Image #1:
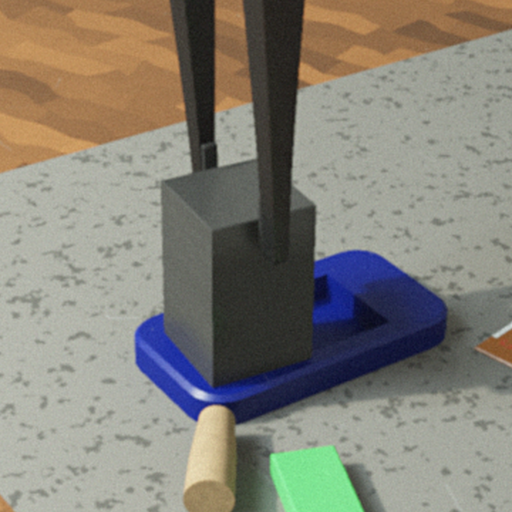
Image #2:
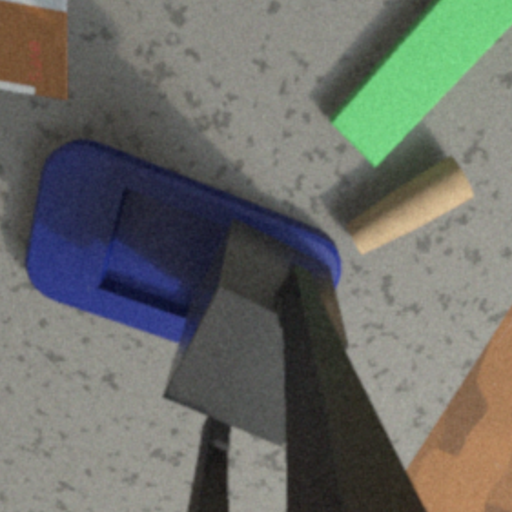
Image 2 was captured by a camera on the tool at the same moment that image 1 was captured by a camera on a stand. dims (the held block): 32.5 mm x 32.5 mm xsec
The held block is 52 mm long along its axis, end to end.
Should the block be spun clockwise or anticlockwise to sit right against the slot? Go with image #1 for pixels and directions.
anticlockwise
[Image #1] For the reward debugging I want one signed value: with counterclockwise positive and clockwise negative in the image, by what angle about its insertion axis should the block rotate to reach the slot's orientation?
6°
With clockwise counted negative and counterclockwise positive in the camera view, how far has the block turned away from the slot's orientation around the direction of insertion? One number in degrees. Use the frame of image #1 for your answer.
-6°
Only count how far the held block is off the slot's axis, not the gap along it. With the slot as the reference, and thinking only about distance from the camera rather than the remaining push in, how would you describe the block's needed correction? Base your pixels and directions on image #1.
Further from the camera
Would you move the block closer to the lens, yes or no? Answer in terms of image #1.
No
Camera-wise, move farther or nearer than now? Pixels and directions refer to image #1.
Farther
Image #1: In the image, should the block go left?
No
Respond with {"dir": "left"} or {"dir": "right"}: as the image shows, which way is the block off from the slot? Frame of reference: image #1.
{"dir": "left"}
